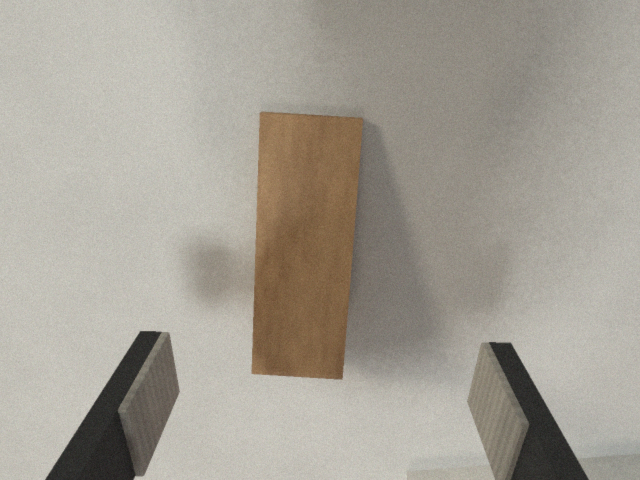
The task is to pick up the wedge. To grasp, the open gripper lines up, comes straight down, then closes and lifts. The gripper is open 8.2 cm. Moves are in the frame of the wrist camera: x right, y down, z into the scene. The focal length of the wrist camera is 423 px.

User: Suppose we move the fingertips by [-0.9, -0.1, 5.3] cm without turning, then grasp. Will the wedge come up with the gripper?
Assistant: Yes.

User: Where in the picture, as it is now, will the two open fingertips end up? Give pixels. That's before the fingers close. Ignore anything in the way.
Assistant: [197, 320] and [401, 327]

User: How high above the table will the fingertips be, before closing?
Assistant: 0.9 cm

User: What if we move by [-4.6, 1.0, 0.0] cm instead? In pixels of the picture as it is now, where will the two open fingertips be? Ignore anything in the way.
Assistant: [8, 398] and [304, 409]

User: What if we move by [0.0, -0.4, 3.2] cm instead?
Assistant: [208, 326] and [441, 333]

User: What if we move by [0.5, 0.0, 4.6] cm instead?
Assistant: [229, 328] and [443, 334]

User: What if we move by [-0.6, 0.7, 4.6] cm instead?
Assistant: [199, 347] and [413, 354]

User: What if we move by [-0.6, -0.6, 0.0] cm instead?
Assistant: [151, 339] and [449, 348]

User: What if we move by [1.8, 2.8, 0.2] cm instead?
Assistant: [243, 459] and [537, 470]
